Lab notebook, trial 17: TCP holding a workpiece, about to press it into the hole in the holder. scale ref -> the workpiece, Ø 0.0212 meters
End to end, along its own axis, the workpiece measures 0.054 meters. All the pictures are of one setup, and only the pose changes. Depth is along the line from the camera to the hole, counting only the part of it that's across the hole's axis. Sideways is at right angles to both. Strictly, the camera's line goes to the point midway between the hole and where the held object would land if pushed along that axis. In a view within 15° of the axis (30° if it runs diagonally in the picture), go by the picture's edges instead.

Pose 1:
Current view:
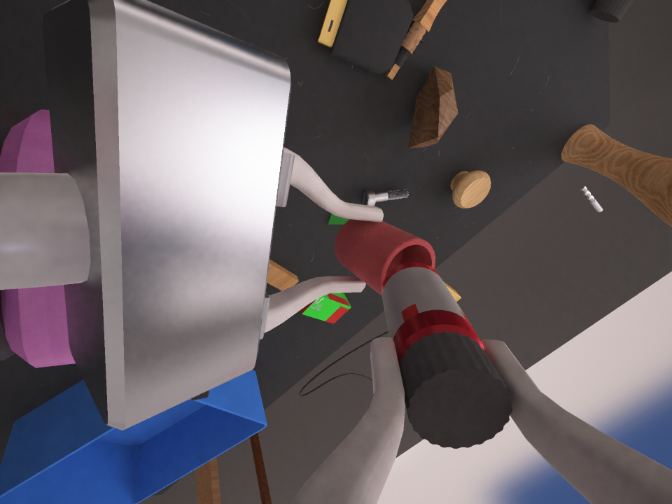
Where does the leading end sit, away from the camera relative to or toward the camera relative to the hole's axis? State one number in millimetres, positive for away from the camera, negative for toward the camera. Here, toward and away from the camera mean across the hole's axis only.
-5

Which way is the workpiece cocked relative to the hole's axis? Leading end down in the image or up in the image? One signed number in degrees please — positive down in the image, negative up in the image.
-15.1

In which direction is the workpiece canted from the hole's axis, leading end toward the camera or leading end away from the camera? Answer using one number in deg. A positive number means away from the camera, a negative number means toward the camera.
+27.0

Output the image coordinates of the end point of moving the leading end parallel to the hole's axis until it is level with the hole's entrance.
(395, 277)

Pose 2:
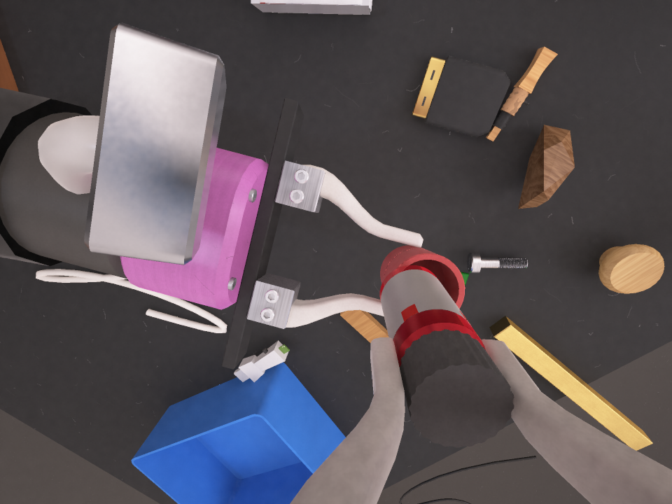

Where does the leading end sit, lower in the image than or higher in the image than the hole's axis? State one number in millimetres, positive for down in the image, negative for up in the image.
0

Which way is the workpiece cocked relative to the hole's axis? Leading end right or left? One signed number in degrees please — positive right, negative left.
-0.8

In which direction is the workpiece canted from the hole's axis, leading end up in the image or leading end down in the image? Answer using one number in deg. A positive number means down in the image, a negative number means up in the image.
-11.7

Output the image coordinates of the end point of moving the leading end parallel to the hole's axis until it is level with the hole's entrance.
(408, 290)

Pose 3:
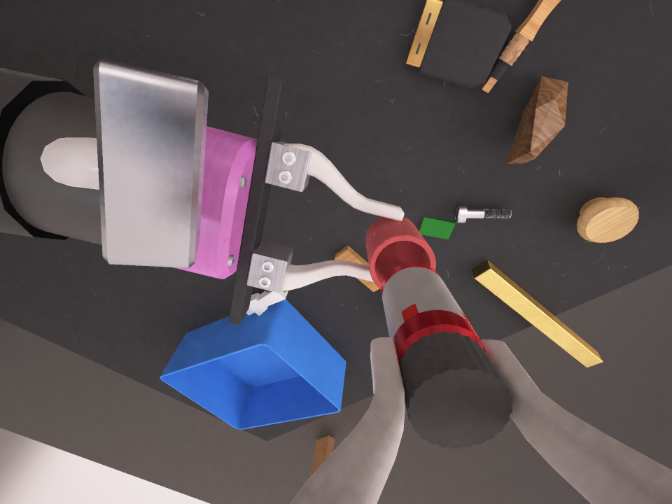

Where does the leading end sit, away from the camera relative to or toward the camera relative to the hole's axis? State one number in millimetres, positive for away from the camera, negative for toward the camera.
0

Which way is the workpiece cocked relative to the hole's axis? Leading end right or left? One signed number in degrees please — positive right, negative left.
0.0

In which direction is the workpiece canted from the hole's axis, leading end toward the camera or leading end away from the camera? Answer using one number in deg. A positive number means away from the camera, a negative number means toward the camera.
0.0

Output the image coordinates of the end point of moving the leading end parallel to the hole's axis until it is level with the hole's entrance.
(402, 266)

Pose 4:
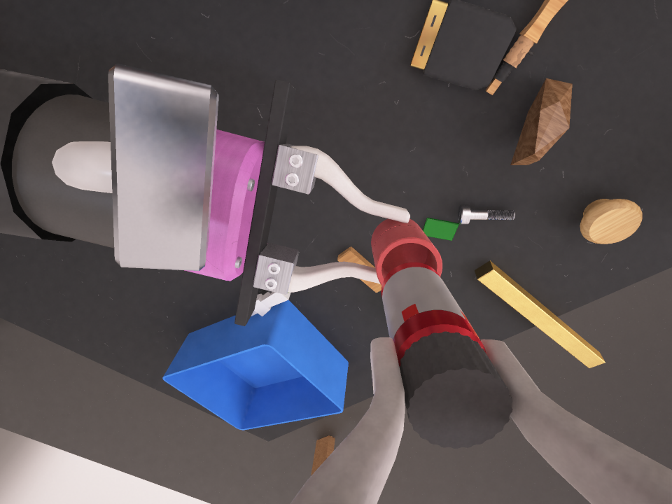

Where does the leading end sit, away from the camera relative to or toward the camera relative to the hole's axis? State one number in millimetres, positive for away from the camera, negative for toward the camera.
-2

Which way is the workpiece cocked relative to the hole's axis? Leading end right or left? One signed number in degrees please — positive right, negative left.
0.0

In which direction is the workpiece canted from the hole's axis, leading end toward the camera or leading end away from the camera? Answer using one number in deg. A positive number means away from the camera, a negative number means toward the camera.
0.0

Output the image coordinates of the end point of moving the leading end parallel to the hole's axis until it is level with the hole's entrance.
(402, 266)

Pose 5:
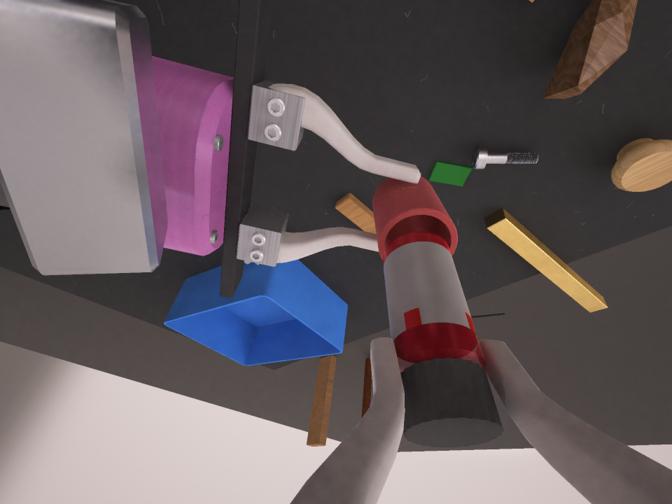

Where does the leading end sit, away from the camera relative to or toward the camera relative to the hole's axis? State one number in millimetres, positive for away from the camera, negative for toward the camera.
-1

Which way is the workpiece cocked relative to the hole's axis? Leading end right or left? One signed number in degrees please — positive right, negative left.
+4.2

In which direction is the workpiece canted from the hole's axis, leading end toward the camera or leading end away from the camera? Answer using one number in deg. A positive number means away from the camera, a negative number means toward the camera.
-12.3

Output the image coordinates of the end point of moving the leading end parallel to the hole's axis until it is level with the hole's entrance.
(411, 242)

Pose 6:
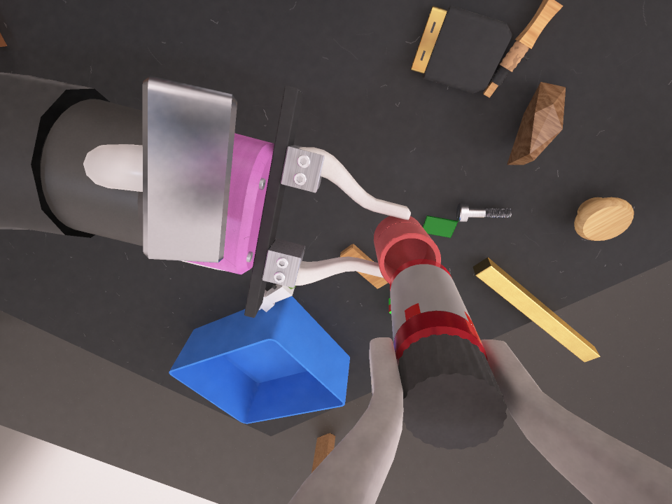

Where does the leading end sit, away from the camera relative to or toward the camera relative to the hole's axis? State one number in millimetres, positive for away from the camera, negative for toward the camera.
-4

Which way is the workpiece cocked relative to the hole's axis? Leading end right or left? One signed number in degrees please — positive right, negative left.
+5.2

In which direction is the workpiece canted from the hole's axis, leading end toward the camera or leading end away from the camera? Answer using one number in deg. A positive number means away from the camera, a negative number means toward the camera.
-0.1

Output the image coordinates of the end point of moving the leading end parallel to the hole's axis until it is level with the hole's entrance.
(406, 254)

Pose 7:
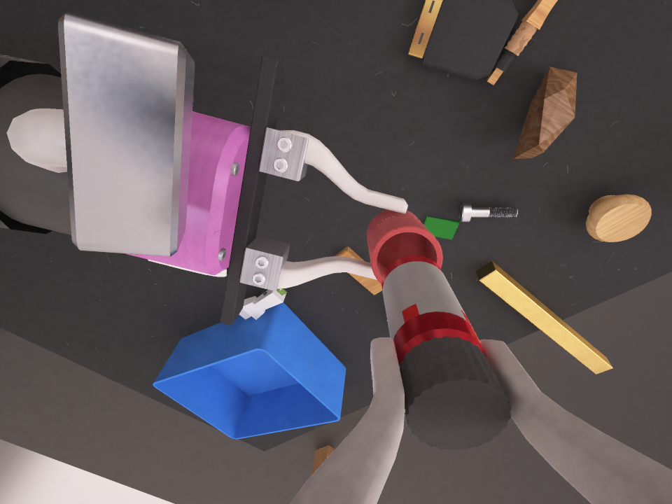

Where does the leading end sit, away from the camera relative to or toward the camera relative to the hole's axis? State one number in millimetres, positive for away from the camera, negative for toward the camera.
+3

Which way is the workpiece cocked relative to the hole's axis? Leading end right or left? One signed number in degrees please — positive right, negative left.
+2.8

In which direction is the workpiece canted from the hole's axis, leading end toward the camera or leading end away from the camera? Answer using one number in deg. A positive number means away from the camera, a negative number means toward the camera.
-5.6

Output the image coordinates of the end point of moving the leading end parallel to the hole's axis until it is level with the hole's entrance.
(406, 268)

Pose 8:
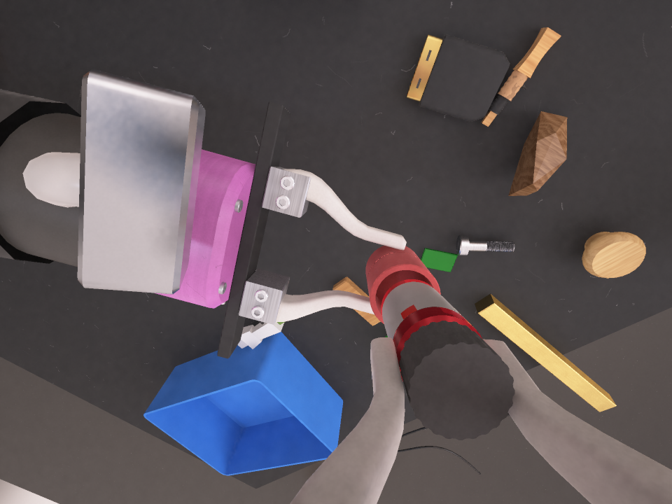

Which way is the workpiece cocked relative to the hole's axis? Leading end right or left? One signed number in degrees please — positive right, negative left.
-2.5

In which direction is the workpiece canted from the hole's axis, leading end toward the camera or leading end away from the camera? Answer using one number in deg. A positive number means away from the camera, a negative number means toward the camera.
+5.7

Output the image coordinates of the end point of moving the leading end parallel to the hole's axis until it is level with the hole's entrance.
(406, 297)
